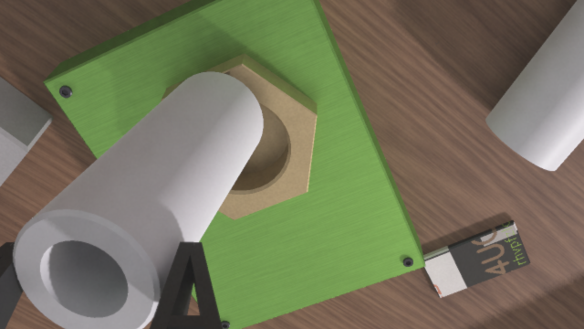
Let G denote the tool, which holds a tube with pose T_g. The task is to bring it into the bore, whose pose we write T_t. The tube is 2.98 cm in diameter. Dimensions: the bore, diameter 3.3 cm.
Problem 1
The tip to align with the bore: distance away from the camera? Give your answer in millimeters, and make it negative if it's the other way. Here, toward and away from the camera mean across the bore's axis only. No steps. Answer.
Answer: 9.9
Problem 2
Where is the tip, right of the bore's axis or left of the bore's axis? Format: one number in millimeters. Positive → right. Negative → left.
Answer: -8.6
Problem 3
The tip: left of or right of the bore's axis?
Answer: Left
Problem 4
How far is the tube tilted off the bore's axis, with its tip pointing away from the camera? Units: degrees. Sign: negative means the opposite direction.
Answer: 1.4
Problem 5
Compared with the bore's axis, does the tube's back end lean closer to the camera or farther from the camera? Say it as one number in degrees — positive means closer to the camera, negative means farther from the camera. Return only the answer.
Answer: 1.4
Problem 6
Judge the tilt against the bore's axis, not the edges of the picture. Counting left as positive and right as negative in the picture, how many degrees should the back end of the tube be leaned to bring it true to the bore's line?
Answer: -10.0°
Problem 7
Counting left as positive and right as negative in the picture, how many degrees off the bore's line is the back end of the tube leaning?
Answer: 10.0°
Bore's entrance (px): [237, 148]
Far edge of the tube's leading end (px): [206, 160]
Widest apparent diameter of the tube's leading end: 98 px
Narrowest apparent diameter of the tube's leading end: 86 px
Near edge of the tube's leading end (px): [226, 74]
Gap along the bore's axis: 3.7 mm
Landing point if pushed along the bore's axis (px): [217, 114]
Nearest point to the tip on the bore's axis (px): [236, 153]
